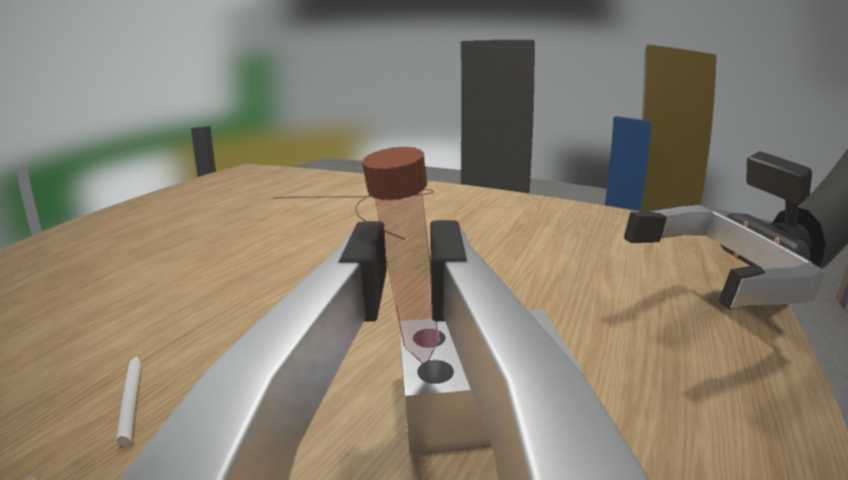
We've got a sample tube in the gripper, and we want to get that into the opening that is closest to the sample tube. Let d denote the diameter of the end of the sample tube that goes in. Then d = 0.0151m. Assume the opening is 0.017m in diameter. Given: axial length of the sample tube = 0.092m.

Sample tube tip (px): (424, 360)
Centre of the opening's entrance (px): (435, 371)
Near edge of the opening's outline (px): (435, 384)
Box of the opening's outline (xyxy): [416, 359, 454, 384]
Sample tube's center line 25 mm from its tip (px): (417, 320)
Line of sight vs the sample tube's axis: 40°
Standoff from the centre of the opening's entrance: 8.6 mm
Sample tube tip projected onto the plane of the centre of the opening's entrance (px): (424, 375)
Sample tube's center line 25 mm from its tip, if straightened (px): (423, 313)

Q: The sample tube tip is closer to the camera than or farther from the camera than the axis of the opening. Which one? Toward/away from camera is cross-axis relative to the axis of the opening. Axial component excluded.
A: Closer

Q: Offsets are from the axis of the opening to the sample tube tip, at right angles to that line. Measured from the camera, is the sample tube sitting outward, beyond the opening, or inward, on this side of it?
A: Inward

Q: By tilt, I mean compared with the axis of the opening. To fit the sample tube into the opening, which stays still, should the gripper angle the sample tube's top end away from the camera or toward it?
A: Angle the top end 10 degrees away from the camera.
